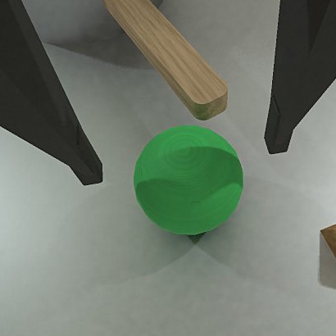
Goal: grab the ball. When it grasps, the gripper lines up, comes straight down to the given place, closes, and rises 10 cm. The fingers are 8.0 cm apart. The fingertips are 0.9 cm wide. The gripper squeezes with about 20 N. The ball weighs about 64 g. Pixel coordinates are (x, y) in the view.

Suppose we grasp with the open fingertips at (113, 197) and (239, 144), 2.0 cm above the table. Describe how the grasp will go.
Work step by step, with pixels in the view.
Way in: clear.
The fingers overlap it by 3.7 cm from their tips.
Width at the pads: 5.5 cm
Once gripped, the pads press on it about 15° from head-on.
Weight: about 64 g
Center of mass: (189, 180), 1.4 cm horizontally from the middle of where it's gripped
The pads can hold that.
Answer: It's held firmly, and lifts cleanly.
